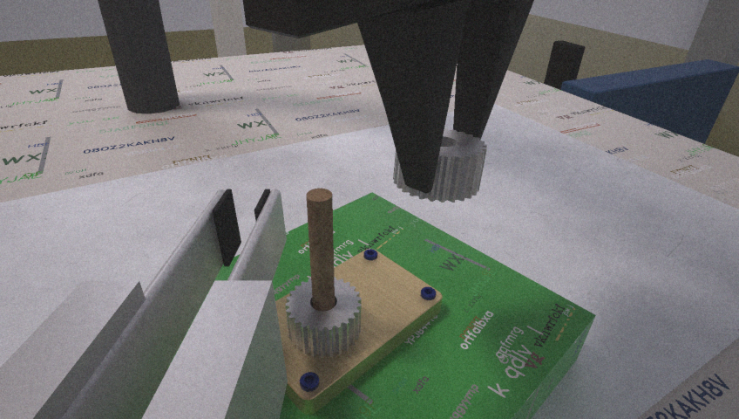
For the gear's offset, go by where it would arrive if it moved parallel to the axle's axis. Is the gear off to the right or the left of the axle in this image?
The right
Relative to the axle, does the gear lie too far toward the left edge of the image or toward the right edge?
It lies too far toward the right edge.
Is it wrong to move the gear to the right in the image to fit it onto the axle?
Yes
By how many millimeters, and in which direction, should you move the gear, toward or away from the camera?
8.6 mm toward the camera
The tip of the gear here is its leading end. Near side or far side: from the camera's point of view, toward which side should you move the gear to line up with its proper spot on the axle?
Near side
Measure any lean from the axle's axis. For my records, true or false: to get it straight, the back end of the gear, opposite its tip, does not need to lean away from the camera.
True
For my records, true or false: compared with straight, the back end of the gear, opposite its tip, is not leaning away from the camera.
False
